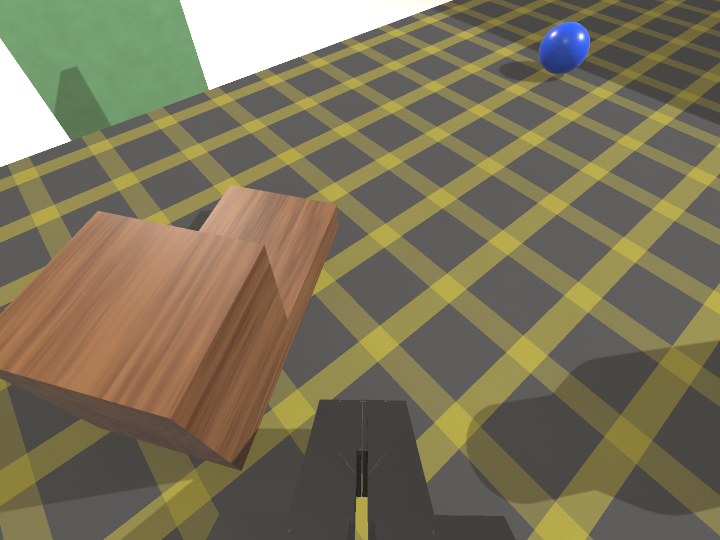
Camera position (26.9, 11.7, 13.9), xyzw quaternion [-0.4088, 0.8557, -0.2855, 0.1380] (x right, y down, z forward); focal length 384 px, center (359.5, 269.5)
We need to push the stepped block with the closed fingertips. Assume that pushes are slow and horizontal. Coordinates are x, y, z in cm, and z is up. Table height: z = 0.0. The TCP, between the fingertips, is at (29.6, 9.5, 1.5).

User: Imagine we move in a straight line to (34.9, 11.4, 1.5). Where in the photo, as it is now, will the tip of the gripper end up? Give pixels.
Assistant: (227, 332)

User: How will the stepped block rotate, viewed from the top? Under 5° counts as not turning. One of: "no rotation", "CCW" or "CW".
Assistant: no rotation
